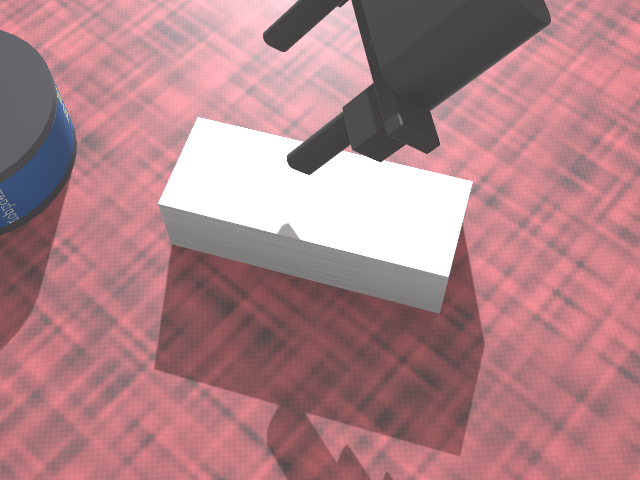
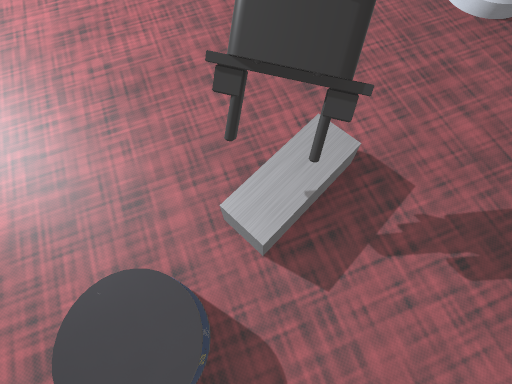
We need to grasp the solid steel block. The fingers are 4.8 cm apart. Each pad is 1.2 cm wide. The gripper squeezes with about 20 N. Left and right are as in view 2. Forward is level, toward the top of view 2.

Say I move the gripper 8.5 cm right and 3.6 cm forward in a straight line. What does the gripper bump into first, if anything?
Nothing
